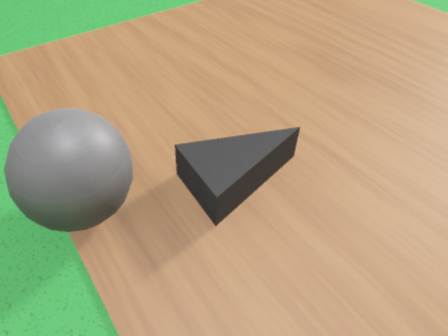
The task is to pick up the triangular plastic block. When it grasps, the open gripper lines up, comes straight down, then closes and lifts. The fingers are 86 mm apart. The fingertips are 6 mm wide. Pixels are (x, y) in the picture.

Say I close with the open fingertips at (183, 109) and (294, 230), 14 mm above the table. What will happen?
It's held firmly, and lifts cleanly.
